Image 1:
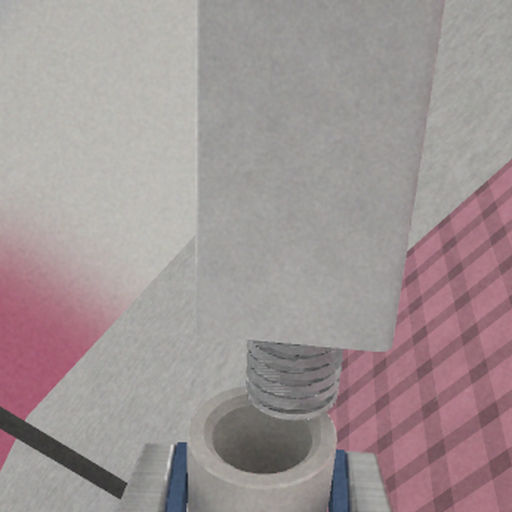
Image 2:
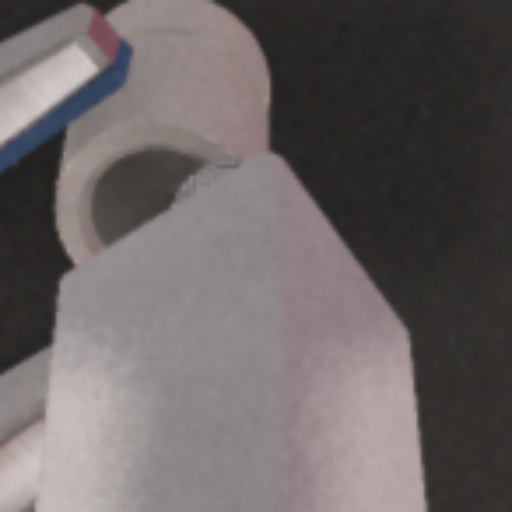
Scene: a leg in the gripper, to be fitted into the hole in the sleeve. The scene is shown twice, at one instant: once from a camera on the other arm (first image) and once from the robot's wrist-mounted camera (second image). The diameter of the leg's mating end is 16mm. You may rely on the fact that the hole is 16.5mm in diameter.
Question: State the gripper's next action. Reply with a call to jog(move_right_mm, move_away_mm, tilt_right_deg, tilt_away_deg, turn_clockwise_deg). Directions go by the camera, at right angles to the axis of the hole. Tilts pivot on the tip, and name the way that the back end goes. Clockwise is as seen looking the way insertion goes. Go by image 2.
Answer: jog(-8.9, 2.1, -1, 2, 0)
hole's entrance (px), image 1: (262, 431)
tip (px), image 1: (291, 393)
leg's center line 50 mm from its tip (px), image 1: (314, 97)
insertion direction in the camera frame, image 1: [-0.07, 0.80, 0.60]
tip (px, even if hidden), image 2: (237, 219)
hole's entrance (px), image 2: (160, 219)
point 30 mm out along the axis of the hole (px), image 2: (144, 373)
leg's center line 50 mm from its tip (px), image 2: (236, 486)
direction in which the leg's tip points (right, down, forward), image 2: [-0.03, -0.72, 0.70]
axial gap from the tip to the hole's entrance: 1.8 mm
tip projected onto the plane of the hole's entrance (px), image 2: (237, 211)
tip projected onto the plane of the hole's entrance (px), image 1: (291, 401)
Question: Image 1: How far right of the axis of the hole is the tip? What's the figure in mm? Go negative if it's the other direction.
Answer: 4.4
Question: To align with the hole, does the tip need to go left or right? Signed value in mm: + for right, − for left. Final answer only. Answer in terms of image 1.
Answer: -4.4
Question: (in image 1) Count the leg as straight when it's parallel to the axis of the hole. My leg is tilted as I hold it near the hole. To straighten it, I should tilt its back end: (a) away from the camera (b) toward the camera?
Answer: b
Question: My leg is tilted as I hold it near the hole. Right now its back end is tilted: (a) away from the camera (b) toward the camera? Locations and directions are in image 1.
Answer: a
